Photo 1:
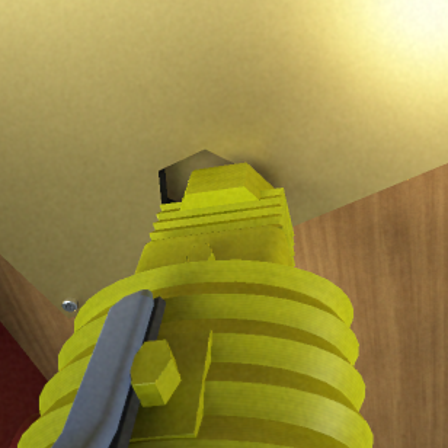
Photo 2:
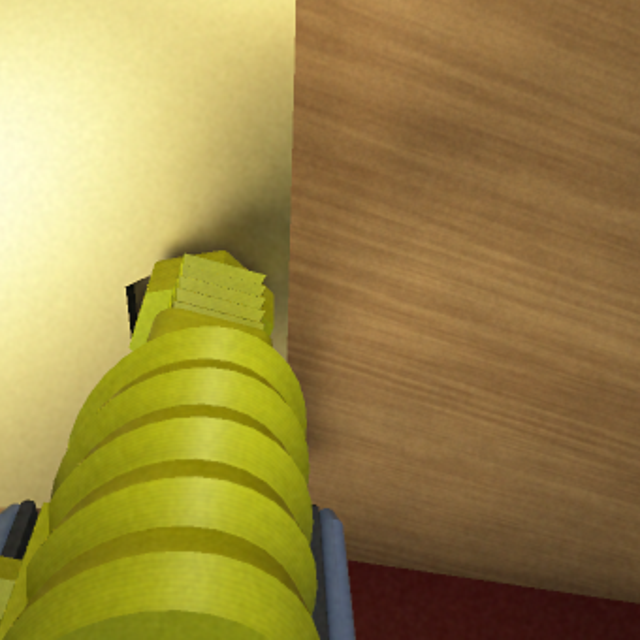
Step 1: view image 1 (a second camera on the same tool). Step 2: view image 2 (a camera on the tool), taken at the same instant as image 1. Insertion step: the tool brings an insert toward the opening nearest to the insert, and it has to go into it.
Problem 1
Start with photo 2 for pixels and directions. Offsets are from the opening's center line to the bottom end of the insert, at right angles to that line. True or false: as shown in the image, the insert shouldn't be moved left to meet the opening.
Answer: False

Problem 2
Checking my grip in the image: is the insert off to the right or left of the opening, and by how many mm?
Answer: Right, 3.5 mm

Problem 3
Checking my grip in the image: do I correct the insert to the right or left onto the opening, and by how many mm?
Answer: Left, 3.5 mm

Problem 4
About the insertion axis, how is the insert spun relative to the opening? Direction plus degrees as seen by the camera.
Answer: CW 18°

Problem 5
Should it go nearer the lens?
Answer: No

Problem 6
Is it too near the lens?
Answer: Yes

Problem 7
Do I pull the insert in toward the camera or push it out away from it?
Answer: Push it out away from the camera, 6.0 mm.
